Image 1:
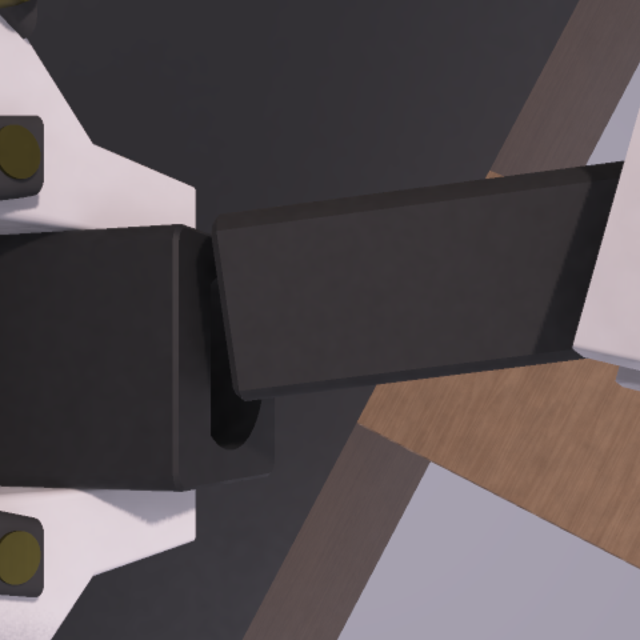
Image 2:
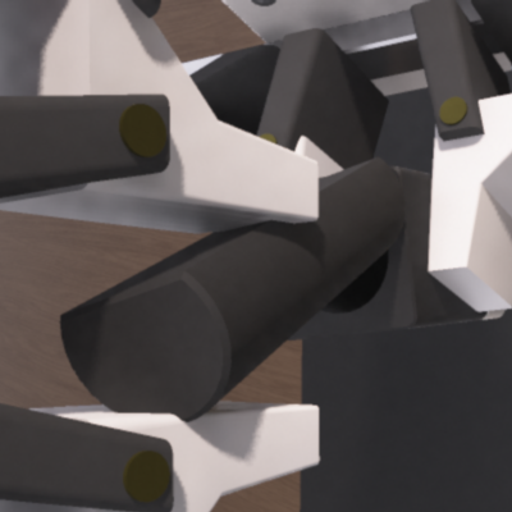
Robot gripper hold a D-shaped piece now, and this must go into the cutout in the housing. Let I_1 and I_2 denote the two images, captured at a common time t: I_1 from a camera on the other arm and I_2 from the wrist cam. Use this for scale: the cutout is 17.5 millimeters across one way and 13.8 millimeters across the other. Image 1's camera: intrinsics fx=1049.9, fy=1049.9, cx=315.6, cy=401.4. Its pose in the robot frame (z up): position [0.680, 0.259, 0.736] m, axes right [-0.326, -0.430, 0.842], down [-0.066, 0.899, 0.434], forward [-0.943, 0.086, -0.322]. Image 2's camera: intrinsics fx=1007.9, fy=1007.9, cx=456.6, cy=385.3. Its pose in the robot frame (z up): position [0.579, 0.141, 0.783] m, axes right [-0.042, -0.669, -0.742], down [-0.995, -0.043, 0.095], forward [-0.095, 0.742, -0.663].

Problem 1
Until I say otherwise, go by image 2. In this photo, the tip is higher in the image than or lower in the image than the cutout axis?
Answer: higher
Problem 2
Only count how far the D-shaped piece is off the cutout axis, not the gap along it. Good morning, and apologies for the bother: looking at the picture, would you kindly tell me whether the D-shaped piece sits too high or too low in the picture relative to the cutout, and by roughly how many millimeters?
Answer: Too high, by 8 mm
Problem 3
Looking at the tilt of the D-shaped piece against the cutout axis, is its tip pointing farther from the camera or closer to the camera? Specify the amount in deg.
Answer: farther, 10°
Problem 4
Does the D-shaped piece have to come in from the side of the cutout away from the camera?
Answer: No
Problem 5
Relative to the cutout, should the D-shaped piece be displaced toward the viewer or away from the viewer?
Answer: Away from the viewer
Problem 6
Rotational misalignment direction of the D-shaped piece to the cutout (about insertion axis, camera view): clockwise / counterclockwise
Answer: counterclockwise
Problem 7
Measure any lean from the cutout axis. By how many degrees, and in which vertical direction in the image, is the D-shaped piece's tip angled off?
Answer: 15° up
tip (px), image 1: x=227, y=309
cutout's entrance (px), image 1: x=231, y=361
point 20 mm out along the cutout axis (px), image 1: x=429, y=359
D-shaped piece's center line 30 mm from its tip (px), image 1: x=554, y=267
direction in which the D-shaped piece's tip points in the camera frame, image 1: [-0.99, 0.12, 0.04]
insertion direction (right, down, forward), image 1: [-0.95, 0.00, 0.33]
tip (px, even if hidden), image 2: x=349, y=204
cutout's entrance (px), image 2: x=336, y=255
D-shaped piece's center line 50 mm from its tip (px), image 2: x=196, y=307
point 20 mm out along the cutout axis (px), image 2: x=263, y=253
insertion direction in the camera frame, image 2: [0.38, -0.10, 0.92]
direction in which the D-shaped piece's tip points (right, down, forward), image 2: [0.22, -0.37, 0.90]
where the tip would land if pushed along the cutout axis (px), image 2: x=358, y=205
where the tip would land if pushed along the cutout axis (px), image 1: x=201, y=309
